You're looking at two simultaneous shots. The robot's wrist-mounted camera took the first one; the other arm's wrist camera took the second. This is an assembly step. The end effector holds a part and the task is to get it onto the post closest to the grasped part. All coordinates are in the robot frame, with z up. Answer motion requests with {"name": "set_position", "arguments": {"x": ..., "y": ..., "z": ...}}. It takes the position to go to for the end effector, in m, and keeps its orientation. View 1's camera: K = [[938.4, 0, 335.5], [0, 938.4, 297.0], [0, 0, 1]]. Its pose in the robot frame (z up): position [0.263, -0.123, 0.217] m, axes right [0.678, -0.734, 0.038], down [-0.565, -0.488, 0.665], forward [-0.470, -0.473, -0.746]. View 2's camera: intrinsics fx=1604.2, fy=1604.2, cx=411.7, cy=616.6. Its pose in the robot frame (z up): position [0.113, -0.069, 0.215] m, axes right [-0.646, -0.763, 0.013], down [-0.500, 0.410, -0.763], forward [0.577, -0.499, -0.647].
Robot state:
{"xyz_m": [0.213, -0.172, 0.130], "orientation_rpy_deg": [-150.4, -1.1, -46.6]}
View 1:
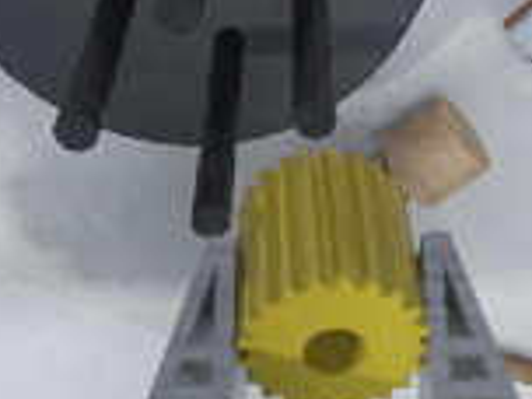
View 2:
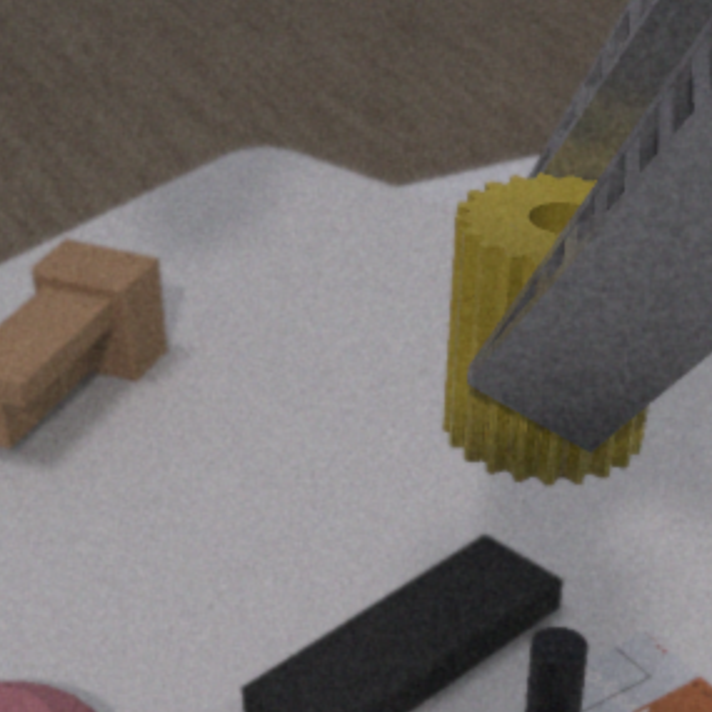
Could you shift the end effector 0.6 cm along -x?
{"name": "set_position", "arguments": {"x": 0.207, "y": -0.172, "z": 0.130}}
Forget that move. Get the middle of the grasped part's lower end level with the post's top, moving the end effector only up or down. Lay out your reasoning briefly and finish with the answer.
Now at [0.213, -0.172, 0.130]
Move by [0.000, 0.000, -0.030]
x: 0.213 + 0.000 = 0.213
y: -0.172 + 0.000 = -0.172
z: 0.130 - 0.030 = 0.100
Final answer: {"name": "set_position", "arguments": {"x": 0.213, "y": -0.172, "z": 0.100}}
